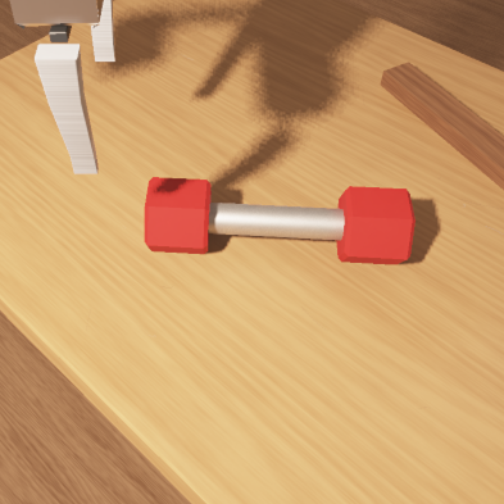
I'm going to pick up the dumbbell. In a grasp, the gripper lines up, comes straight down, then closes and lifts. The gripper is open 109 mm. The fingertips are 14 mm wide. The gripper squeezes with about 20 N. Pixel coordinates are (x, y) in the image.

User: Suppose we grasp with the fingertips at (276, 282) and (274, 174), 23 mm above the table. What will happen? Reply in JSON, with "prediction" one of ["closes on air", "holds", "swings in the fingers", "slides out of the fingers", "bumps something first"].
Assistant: {"prediction": "holds"}
